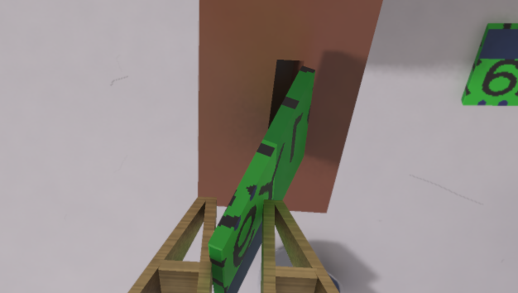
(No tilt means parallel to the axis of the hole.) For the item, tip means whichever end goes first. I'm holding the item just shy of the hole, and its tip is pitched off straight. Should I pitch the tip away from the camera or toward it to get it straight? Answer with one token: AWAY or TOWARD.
AWAY
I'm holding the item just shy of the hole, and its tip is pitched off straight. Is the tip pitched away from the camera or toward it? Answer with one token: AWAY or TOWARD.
TOWARD
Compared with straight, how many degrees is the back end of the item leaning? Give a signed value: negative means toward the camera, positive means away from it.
+7°
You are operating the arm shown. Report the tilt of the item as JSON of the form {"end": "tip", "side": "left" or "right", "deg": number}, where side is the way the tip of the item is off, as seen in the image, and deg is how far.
{"end": "tip", "side": "right", "deg": 23}
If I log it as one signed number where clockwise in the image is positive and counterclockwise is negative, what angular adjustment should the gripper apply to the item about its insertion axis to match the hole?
2°
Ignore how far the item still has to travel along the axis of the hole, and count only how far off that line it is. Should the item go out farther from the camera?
Yes
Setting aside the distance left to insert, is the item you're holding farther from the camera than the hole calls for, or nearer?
Nearer
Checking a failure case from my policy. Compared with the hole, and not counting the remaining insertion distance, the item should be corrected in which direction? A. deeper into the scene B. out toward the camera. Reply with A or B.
A
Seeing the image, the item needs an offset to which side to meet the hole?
The left
